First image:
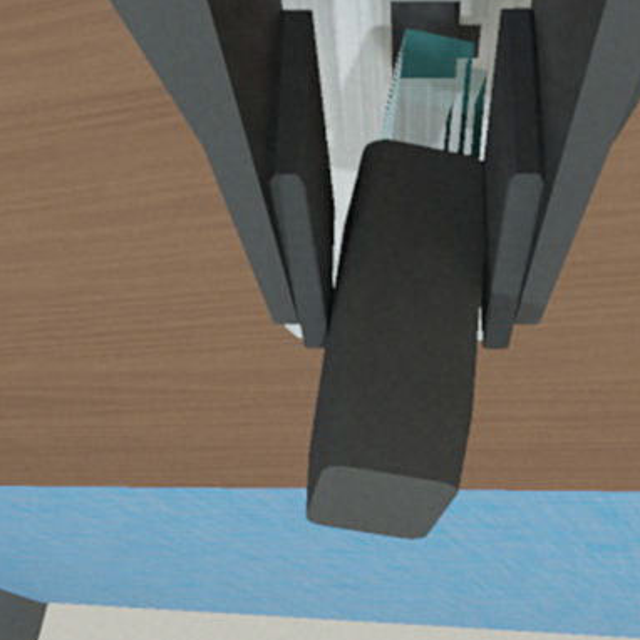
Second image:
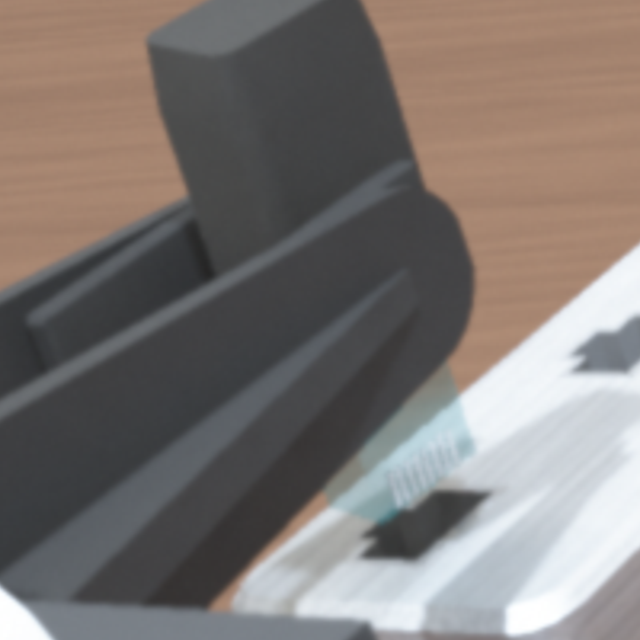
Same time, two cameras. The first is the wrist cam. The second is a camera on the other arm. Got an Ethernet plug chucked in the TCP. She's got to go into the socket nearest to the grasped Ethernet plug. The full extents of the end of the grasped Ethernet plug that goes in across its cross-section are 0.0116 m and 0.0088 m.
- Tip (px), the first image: (427, 74)
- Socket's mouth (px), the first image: (424, 41)
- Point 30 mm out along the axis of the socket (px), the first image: (427, 304)
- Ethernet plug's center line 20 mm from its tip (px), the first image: (408, 240)
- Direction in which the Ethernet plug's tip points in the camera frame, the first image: [0.11, -0.87, 0.48]
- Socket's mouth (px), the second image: (426, 525)
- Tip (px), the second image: (403, 481)
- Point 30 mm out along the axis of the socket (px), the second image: (315, 213)
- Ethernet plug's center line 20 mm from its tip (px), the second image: (338, 282)
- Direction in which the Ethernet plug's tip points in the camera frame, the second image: [0.17, 0.85, 0.51]
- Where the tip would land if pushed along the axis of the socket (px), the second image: (420, 528)
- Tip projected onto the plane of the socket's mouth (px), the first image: (427, 37)
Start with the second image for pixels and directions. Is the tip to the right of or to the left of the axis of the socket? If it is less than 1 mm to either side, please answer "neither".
neither
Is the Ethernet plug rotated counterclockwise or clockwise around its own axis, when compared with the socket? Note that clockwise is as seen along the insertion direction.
Clockwise
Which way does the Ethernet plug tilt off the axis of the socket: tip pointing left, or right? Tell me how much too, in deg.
Left, 1 deg
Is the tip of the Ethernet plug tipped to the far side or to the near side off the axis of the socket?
Far side
